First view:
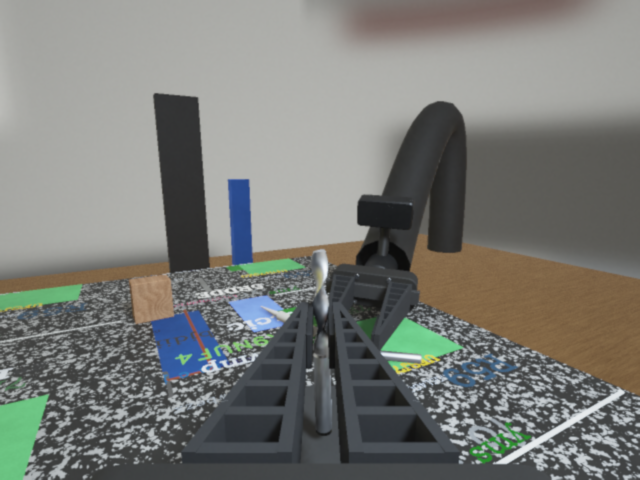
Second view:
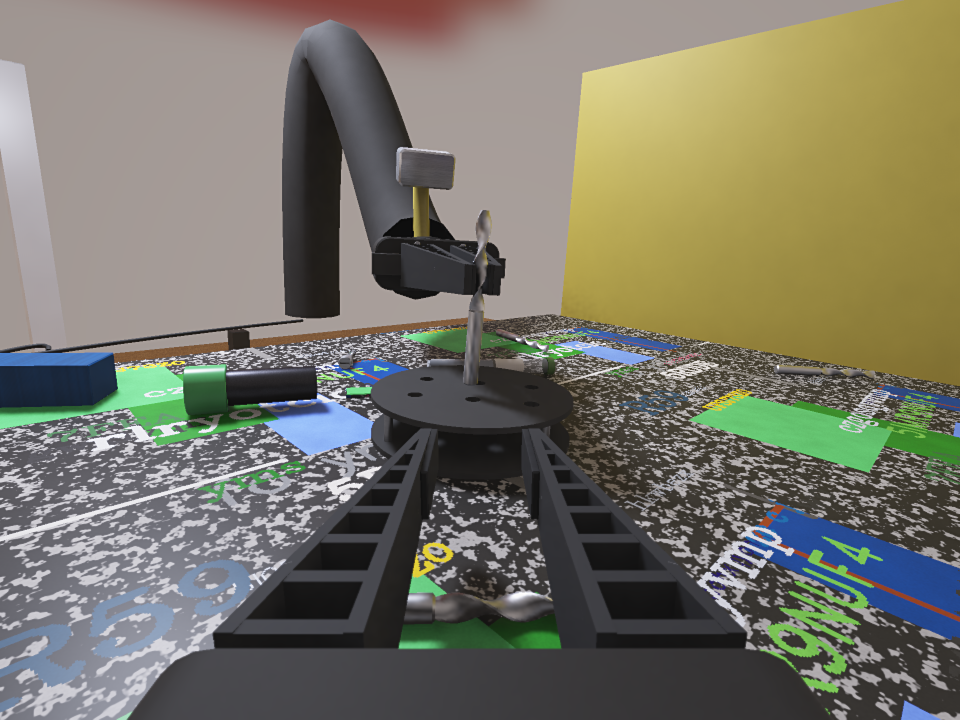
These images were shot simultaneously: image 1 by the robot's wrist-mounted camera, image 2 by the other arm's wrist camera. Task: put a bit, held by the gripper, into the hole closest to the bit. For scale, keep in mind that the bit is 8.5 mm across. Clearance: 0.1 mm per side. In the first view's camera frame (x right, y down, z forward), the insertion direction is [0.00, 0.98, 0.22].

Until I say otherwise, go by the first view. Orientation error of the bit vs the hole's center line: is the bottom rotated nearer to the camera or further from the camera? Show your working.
If it were straight, the bit would be seen about 51° from end-on
It's seen about 54° from end-on
Its upper end leans 54 - 51 = 3° further from the camera, so its bottom points nearer to the camera
=> nearer
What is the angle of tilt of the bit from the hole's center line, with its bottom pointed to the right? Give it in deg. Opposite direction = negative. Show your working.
Bottom at (323, 428)
50 mm back along its center line: (321, 338)
If it were straight, that would be at (323, 340)
The difference has a component of 2.6 px to the left
At about 2.02 px/mm, that's 2.6 / 2.02 = 1.3 mm
Its upper end leans asin(1.3 / 50) = 1° that way, so its bottom points to the right
=> 1
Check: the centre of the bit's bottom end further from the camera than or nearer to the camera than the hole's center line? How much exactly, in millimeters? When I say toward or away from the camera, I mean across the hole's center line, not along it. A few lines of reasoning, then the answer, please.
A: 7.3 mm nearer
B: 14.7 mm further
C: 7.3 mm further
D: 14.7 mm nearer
The first view: bottom at (323, 428), hole at (323, 430)
The second view: bottom at (470, 383), hole at (472, 399)
Let g be the gap along the axis, d the offset away from the first view's camera, and s the offset to the right in the first view
s ≈ -0.1 mm
In the first view it looks 0.7 mm out along the axis: 0.78 g + 0.63 d = 0.7
In the second view it looks 8.7 mm out along the axis: 0.95 g - 0.31 d - 0.08 s = 8.7
Solving: g = 6.8 mm, d = -7.3 mm
=> A
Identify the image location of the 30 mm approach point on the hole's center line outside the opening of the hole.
(324, 381)
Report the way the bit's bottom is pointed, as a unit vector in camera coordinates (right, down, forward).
[0.03, 0.98, 0.18]
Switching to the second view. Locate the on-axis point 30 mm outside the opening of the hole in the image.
(475, 346)
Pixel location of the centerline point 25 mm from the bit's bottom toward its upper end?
(473, 341)
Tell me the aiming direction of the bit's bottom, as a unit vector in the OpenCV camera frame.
[-0.09, 0.96, 0.27]
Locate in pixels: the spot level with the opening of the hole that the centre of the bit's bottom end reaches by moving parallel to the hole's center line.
(469, 395)
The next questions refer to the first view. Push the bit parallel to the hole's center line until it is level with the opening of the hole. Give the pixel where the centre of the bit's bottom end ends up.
(323, 440)
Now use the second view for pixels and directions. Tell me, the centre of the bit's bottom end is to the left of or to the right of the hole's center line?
left
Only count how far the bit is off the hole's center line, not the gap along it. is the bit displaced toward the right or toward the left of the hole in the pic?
toward the left
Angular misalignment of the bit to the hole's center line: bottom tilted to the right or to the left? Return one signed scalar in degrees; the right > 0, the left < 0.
-2
